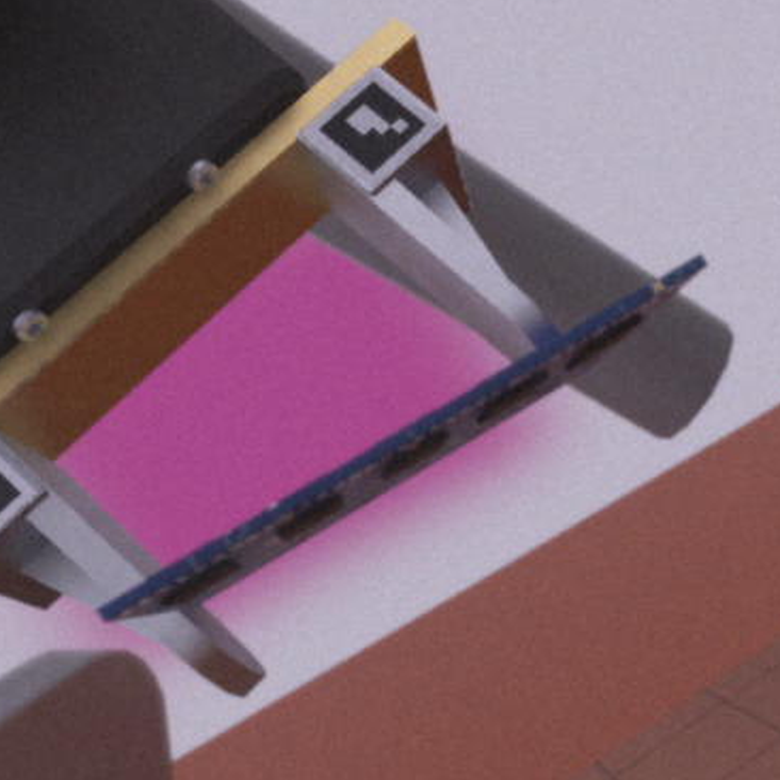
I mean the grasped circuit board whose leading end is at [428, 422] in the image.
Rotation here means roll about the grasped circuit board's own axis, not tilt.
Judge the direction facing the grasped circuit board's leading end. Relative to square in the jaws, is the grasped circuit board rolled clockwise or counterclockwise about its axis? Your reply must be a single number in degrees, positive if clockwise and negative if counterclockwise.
+14
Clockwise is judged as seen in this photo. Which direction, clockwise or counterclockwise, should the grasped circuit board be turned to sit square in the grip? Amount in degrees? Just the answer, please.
14° counterclockwise
